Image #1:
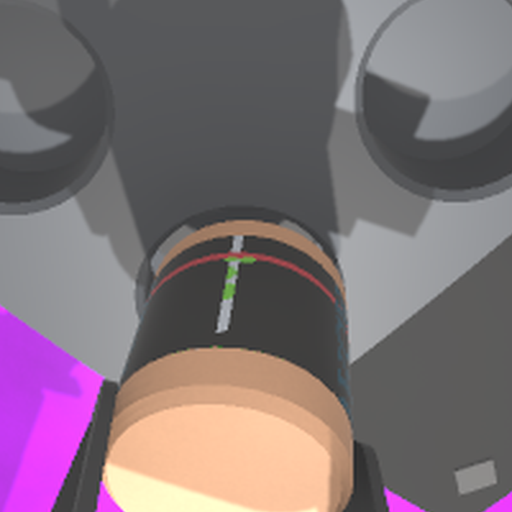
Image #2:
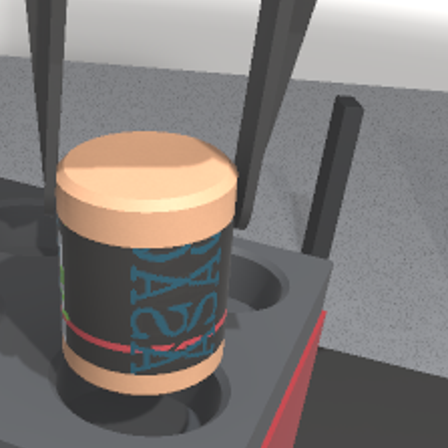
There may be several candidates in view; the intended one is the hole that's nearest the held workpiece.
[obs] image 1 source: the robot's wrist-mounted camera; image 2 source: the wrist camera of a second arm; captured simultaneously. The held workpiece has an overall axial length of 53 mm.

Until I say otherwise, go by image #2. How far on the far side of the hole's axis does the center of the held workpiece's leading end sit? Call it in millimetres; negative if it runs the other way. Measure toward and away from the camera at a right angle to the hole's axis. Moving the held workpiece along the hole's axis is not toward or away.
4.4
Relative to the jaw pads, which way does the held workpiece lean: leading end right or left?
Right
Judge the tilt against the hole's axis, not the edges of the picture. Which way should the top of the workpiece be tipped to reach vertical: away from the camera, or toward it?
away
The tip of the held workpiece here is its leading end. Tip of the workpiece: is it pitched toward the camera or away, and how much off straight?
Away, 4°
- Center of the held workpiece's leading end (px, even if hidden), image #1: (249, 300)
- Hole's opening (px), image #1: (240, 300)
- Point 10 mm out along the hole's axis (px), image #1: (240, 326)
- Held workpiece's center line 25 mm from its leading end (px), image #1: (238, 376)
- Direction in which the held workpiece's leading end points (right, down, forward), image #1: [0.13, -0.54, 0.83]
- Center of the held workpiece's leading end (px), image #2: (142, 349)
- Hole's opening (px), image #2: (139, 378)
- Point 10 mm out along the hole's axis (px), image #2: (143, 346)
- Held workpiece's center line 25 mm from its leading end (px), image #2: (144, 268)
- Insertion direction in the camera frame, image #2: [-0.08, 0.86, 0.50]
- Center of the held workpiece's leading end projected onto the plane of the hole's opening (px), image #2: (140, 368)
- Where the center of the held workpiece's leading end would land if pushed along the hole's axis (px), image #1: (248, 285)
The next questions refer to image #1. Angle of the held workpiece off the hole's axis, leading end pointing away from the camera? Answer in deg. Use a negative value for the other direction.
-1
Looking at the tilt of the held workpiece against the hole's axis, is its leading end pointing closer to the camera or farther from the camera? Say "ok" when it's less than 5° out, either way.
ok
